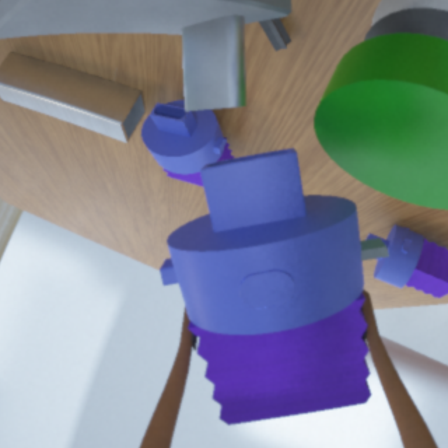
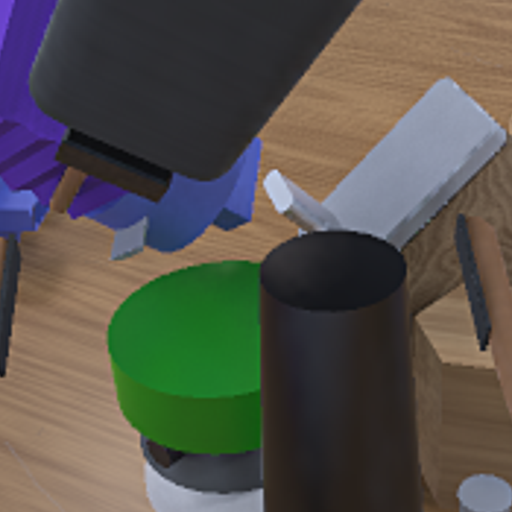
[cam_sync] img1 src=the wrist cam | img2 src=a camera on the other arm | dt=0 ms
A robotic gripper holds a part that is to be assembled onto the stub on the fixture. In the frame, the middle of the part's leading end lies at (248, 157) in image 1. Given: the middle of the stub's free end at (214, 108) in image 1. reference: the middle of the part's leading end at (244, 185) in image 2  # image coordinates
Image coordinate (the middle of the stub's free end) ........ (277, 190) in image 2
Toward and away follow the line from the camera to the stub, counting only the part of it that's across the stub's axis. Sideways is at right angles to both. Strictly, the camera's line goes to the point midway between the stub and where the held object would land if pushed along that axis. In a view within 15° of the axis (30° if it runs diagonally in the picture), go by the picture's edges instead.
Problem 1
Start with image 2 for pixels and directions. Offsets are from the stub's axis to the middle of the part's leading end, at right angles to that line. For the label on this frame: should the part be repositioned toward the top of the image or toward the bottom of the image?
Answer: Top
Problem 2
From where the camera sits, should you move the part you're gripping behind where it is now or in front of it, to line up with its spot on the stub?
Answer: Behind
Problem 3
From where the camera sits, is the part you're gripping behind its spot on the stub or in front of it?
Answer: In front
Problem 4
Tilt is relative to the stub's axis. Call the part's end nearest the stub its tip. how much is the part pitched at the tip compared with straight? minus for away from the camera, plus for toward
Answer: -4°
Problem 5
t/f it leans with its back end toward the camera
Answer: true
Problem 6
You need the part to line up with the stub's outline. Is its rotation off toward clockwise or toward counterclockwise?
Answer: It's off toward clockwise.
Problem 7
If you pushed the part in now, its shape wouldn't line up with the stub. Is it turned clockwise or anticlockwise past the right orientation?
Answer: It's turned clockwise past it.
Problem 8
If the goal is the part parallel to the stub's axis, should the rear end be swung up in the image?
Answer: yes
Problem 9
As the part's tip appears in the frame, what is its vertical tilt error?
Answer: Tip tilted up
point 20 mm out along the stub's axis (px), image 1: (219, 182)
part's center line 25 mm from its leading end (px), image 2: (168, 143)
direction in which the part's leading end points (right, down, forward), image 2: [0.71, 0.37, 0.60]
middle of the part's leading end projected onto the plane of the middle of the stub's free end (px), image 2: (280, 212)
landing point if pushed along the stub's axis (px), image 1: (246, 106)
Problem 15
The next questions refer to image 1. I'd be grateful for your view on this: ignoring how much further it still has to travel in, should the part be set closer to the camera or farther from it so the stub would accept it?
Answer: farther
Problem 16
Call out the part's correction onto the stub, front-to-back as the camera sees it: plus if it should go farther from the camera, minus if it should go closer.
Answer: +4.1 mm
